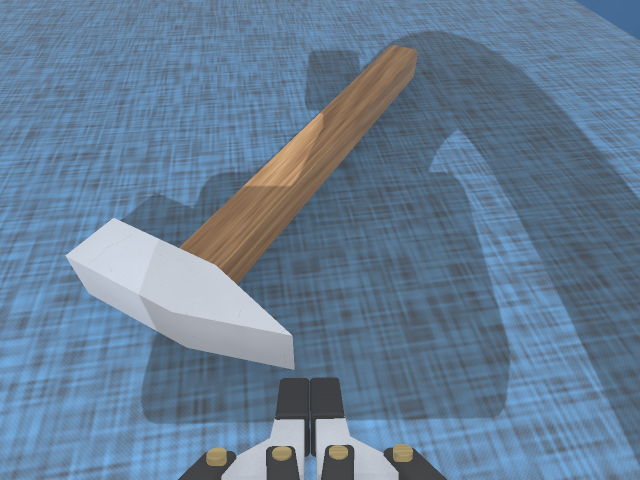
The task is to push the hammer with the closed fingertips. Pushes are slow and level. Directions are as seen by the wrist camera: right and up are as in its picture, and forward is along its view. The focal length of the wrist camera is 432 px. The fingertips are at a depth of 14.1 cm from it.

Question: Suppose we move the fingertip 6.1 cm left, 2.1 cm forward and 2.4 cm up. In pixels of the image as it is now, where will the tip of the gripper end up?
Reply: [148, 313]

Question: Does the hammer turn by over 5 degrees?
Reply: No.

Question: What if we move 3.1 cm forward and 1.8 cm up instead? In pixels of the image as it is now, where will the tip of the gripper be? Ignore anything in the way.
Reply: [311, 323]

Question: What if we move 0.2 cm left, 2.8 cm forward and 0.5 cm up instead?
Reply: [307, 356]

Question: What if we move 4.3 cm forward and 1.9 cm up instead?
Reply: [312, 315]

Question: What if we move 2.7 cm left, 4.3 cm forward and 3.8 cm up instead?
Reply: [248, 270]
